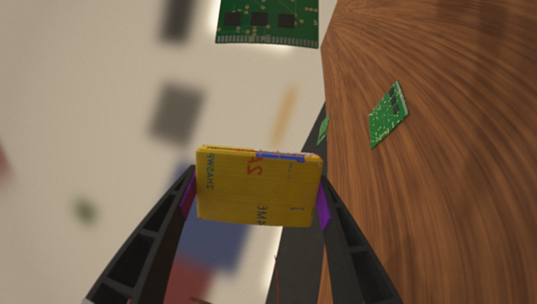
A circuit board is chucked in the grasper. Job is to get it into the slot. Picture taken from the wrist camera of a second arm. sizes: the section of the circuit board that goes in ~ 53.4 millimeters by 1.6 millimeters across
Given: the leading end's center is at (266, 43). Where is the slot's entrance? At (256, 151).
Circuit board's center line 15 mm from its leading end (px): (268, 18)
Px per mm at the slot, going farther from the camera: 0.4
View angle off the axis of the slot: 78°
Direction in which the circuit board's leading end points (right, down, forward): [-0.06, 0.97, 0.22]
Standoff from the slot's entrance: 57.0 mm
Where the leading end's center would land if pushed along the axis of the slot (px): (256, 153)
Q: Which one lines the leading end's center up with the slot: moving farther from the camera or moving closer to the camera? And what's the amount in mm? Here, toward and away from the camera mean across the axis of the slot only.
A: Unclear from this view: somewhere between 2.0 mm farther and 14.0 mm farther. I'd look again from closer, or from another side.
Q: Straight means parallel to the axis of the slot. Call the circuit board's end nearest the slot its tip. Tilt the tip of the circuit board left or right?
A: Left
